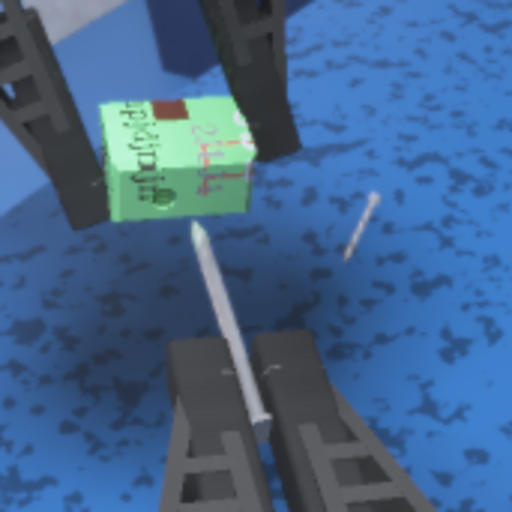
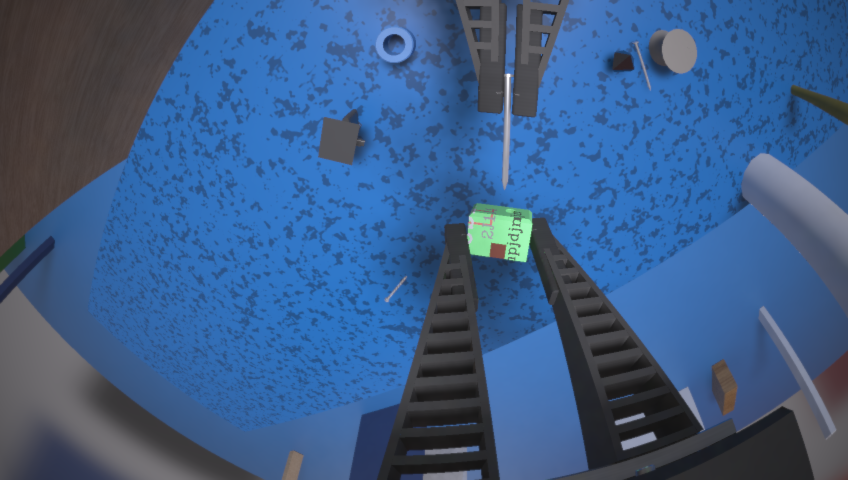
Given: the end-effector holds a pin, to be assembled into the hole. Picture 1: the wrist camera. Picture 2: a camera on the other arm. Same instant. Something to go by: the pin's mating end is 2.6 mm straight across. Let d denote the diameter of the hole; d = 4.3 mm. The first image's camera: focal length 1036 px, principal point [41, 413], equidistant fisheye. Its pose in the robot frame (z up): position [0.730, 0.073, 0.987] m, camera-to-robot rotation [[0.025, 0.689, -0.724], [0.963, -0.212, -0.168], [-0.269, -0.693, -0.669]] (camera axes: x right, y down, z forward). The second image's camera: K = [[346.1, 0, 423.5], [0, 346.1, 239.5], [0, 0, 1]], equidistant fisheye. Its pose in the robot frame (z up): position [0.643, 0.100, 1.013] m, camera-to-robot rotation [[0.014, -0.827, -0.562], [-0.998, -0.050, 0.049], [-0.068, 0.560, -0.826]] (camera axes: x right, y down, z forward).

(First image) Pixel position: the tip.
[193, 220]
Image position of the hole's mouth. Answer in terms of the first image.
[163, 198]
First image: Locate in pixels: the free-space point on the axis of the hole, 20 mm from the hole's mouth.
[182, 278]
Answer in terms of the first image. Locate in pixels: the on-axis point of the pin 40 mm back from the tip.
[253, 403]
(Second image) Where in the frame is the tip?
[504, 189]
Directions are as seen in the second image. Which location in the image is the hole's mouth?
[510, 211]
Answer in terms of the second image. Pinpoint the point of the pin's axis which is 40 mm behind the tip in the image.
[507, 87]
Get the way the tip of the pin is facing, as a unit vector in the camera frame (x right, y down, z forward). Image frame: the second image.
[0.03, 0.90, 0.43]
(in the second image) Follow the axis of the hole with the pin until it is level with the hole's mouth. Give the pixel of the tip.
[501, 212]
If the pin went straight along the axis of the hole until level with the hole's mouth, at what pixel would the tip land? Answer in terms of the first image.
[184, 185]
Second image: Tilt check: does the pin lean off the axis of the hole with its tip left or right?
right
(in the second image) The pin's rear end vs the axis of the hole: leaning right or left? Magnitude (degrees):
left, 3 degrees
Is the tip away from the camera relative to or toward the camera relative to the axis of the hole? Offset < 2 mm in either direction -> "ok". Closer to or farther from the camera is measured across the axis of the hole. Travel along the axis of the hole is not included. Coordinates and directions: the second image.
toward
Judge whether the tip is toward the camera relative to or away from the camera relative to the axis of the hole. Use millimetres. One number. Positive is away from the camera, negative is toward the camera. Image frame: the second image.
-2.7
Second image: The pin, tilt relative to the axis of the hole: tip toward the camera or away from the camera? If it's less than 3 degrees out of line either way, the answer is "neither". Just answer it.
neither
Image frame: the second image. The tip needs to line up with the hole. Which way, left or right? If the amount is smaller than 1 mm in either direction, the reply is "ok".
right
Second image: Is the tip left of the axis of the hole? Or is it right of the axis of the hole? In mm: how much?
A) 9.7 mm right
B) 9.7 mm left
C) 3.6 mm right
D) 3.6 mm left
D
